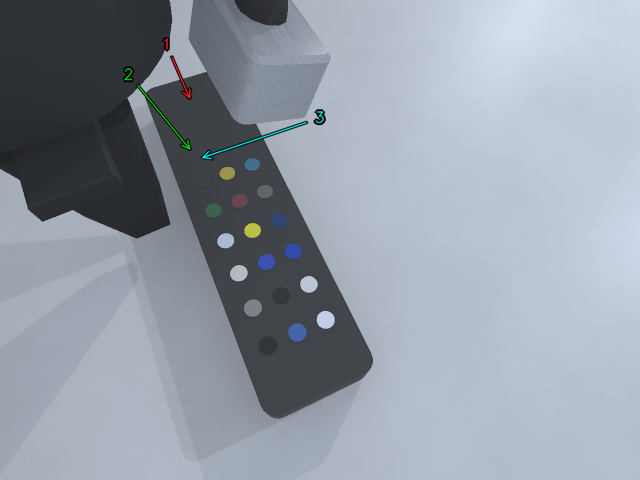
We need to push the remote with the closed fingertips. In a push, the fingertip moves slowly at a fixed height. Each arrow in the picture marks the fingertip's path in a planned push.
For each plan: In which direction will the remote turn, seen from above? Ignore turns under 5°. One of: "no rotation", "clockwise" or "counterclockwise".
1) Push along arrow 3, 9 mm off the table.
counterclockwise
